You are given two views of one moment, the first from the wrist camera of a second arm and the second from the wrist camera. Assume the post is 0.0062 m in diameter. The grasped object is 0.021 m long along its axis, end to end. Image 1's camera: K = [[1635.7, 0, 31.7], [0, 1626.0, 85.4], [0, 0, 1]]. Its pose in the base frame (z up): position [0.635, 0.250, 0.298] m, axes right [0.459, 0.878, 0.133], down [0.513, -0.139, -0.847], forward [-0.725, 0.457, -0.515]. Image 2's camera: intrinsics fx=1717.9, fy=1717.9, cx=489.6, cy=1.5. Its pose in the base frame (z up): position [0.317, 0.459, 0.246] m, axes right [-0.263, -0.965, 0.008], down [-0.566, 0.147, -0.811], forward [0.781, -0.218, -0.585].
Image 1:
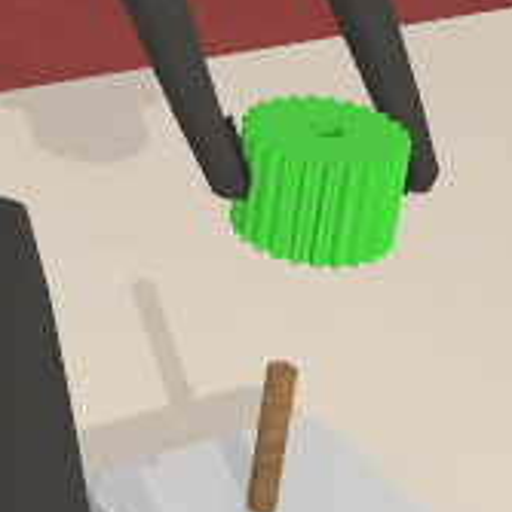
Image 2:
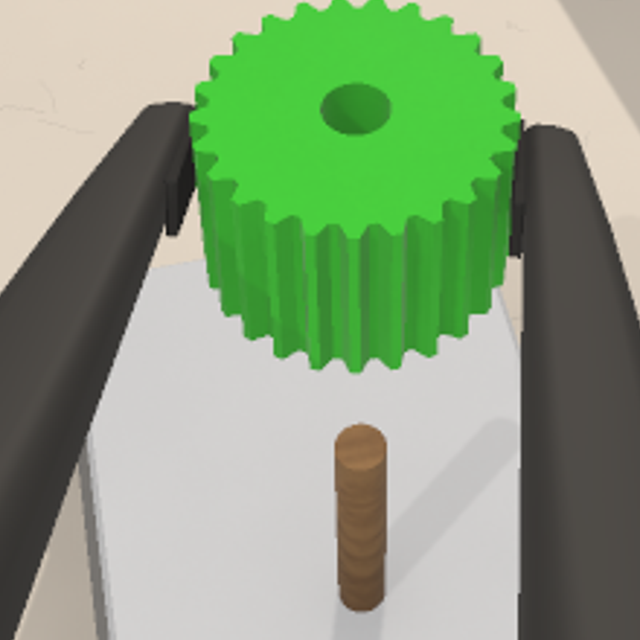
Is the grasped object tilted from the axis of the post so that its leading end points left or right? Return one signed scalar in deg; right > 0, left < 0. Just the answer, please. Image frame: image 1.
0
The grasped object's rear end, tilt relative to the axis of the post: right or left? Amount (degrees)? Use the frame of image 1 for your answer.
0°
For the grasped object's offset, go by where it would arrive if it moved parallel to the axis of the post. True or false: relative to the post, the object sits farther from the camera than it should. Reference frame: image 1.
False
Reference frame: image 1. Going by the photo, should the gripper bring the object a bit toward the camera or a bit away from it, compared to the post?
A bit away from the camera, 2.2 mm.
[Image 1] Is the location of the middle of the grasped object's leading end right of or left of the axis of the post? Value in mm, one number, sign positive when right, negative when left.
1.3
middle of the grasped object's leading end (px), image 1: [311, 227]
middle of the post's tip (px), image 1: [282, 369]
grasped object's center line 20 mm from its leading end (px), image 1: [325, 134]
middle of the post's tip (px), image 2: [360, 446]
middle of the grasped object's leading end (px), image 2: [357, 245]
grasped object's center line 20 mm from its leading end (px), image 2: [356, 115]
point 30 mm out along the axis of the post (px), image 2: [358, 290]
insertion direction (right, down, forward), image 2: [-0.05, 0.72, 0.69]
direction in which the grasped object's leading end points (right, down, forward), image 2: [-0.05, 0.72, 0.69]
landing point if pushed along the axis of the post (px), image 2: [359, 427]
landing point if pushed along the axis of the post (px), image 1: [287, 376]
